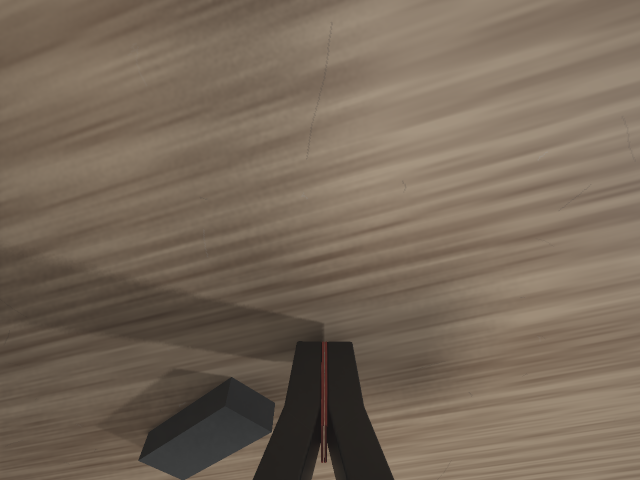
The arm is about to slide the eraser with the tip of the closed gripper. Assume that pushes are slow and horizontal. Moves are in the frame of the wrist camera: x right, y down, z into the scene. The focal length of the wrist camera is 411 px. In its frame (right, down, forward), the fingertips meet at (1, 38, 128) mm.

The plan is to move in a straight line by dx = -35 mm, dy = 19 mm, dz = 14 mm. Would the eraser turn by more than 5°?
Yes.
